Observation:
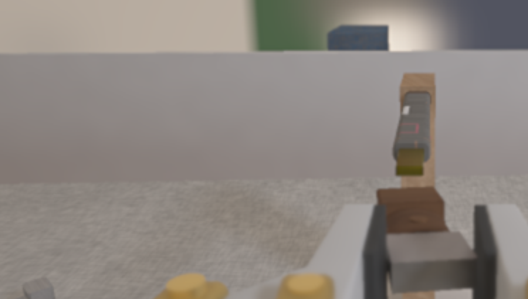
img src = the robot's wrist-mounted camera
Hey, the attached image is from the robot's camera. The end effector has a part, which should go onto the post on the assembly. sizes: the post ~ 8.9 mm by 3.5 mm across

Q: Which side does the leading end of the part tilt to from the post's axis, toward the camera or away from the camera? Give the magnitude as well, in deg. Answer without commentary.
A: away, 9°
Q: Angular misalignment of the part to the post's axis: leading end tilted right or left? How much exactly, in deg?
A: left, 7°
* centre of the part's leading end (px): [406, 205]
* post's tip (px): [409, 171]
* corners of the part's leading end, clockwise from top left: [376, 188], [435, 186], [435, 223], [376, 225]
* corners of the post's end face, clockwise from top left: [397, 168], [421, 168], [421, 175], [397, 175]
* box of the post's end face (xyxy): [397, 168, 421, 175]
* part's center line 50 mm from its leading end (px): [434, 273]
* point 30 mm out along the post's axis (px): [405, 206]
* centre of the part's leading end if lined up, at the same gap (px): [405, 206]
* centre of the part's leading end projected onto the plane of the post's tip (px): [409, 171]
